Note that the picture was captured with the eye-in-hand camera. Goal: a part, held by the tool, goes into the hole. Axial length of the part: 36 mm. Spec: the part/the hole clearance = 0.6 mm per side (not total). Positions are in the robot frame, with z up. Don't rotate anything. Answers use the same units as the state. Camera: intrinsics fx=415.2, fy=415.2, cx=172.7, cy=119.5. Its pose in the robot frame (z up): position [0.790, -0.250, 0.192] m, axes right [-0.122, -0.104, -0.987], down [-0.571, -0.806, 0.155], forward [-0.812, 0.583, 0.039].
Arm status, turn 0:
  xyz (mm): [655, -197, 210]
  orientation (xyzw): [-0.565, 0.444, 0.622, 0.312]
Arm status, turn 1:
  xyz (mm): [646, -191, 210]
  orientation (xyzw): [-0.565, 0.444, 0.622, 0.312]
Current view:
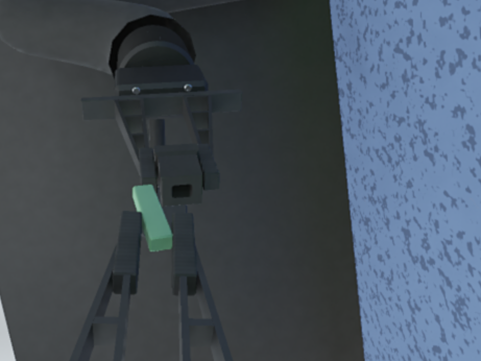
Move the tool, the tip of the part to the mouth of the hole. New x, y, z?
[631, -187, 194]
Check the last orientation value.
[-0.565, 0.444, 0.622, 0.312]
